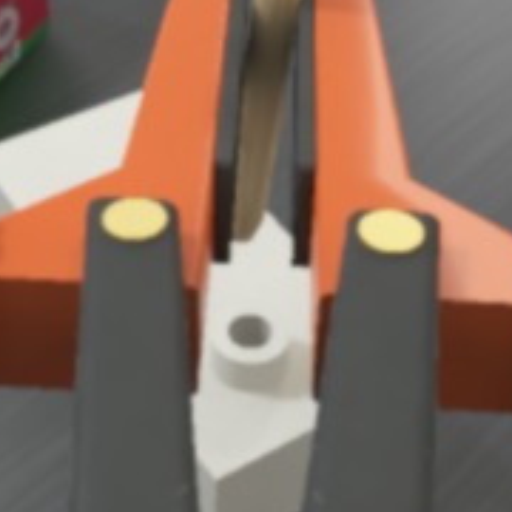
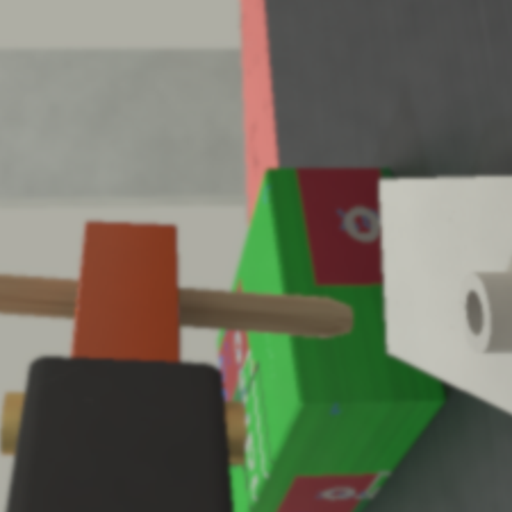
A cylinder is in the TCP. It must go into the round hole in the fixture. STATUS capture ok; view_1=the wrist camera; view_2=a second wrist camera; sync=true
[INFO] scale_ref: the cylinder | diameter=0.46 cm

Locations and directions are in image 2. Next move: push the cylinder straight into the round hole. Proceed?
No. Swing the cylinder's rear end 5° toward the bottom of the picture and 2° further from the camera, pivoting on its leading end. Shift the cylinder 0.5 mm toward the top of the picture and 1.6 mm nearer to the camera. Then push it straight in.
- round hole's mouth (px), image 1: (250, 331)
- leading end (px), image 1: (240, 233)
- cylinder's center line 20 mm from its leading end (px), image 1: (262, 93)
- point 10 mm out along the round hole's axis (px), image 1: (252, 271)
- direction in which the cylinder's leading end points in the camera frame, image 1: [-0.11, 0.82, 0.56]
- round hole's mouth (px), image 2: (474, 312)
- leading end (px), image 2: (348, 319)
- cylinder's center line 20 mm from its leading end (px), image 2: (186, 307)
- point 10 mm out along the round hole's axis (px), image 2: (393, 314)
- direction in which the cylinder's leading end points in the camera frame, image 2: [0.99, 0.09, 0.08]
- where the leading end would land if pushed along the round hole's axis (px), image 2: (469, 317)
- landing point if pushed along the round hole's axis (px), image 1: (238, 325)
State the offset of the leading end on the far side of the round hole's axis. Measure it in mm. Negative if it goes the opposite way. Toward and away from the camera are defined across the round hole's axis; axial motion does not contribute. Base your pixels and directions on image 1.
+0.9
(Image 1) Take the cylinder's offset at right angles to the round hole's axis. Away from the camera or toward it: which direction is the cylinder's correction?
Toward the camera.
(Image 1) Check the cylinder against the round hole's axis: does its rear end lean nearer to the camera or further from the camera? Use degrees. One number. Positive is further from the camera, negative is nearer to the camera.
+1
